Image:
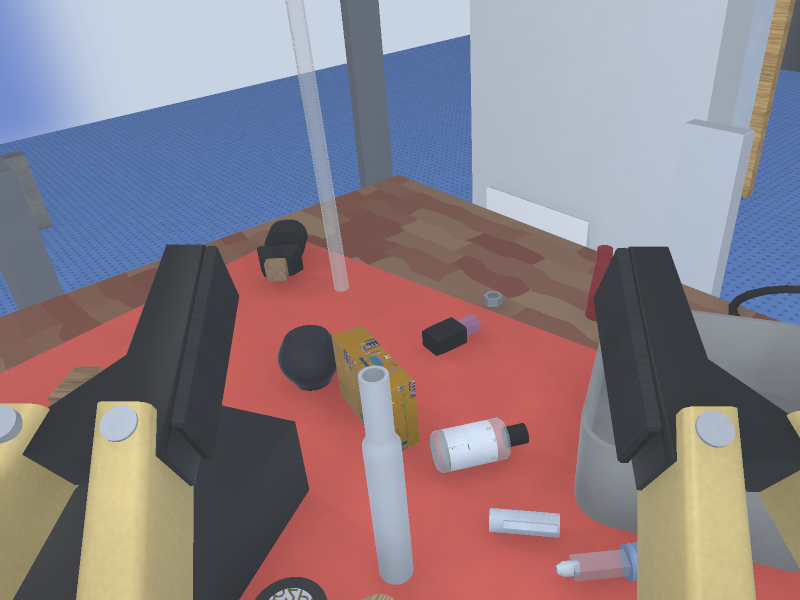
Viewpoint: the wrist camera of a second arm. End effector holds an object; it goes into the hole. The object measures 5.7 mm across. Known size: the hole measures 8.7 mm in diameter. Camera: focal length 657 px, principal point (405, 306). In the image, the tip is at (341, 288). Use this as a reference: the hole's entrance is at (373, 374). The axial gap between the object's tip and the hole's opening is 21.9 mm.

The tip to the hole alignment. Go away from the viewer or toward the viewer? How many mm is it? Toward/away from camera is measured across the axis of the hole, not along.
Toward, 31 mm
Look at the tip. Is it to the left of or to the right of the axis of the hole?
Left
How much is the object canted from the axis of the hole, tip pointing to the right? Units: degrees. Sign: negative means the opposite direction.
1
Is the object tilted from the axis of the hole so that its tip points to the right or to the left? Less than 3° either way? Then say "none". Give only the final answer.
none
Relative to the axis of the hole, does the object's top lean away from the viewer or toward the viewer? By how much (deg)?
0°
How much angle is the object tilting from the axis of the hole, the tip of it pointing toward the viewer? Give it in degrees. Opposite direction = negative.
0
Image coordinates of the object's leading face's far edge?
(341, 284)
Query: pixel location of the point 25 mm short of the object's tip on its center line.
(332, 231)
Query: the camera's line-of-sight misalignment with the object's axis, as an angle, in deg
60°
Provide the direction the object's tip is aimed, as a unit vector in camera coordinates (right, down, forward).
[0.09, 0.84, 0.53]
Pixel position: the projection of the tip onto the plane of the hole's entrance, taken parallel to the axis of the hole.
(348, 332)
